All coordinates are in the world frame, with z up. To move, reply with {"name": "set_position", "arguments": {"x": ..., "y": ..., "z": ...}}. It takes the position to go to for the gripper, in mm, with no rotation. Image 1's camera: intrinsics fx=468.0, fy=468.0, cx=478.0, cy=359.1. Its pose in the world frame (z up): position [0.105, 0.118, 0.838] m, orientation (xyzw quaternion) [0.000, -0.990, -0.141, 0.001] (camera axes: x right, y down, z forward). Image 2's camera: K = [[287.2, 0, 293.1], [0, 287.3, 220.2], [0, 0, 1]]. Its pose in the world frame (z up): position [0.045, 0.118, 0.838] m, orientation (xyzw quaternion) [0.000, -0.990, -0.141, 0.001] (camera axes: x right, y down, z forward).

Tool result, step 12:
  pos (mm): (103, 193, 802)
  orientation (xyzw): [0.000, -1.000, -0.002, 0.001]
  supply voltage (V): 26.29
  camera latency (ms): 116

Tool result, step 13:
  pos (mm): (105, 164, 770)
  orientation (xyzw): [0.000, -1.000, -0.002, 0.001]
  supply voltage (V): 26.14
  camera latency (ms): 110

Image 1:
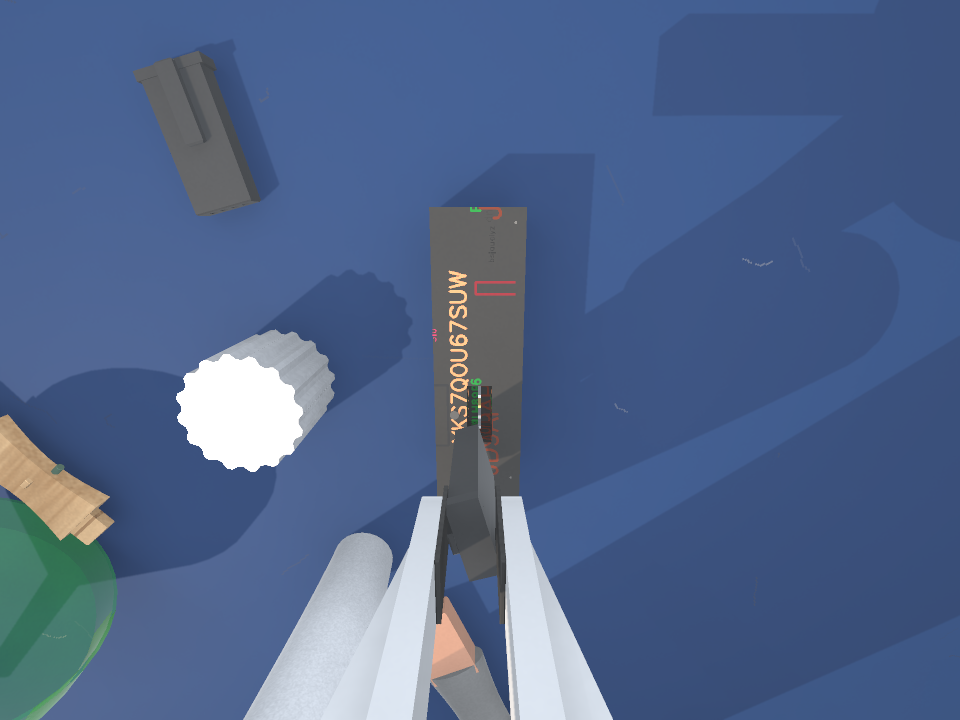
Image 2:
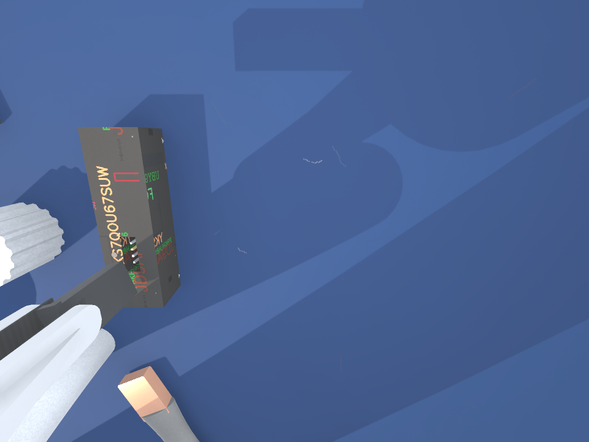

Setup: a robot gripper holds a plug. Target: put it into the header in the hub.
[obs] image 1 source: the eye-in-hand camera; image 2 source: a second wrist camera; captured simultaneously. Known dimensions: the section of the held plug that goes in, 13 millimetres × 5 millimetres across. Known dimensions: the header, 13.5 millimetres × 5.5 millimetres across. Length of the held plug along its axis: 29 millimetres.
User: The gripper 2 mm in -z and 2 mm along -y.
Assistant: {"name": "set_position", "arguments": {"x": 105, "y": 162, "z": 768}}
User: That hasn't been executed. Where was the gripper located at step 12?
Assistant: (103, 193, 802)
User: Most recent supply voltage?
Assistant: 26.14 V
